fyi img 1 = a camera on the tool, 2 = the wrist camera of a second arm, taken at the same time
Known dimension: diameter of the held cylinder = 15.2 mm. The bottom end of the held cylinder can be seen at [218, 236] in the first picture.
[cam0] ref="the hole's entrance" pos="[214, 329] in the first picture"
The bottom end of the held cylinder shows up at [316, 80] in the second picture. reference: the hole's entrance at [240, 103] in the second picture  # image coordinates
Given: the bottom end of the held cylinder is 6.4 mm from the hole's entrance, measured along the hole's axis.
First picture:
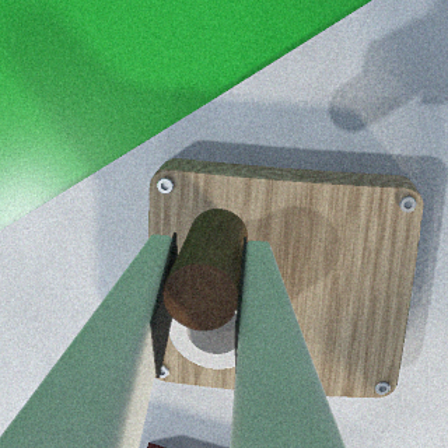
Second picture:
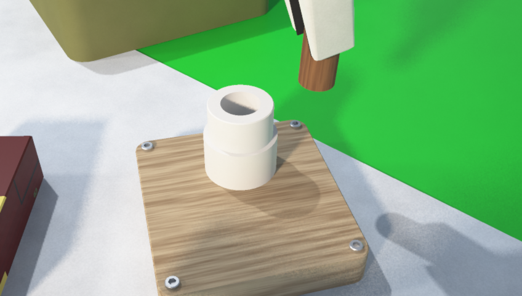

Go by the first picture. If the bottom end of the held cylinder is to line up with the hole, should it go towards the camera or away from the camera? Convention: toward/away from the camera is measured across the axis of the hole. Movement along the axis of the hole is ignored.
Away

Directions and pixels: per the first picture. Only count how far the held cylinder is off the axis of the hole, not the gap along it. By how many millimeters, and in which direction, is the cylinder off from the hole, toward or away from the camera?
31.3 mm toward the camera

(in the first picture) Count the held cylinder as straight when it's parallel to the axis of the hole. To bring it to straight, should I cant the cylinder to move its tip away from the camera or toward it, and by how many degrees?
Tip toward the camera, 2°

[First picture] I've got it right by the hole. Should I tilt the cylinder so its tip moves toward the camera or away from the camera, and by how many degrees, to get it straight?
Tip toward the camera, 2°

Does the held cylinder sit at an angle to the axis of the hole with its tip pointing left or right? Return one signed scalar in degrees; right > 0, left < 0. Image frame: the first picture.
-1
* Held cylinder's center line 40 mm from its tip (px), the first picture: [200, 298]
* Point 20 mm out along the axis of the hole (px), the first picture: [205, 365]
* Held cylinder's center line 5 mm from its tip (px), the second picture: [317, 70]
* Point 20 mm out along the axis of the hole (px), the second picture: [240, 61]
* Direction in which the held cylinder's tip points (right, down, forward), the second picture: [-0.06, 0.76, 0.65]
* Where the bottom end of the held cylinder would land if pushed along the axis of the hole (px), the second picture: [315, 93]
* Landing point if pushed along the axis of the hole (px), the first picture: [221, 227]
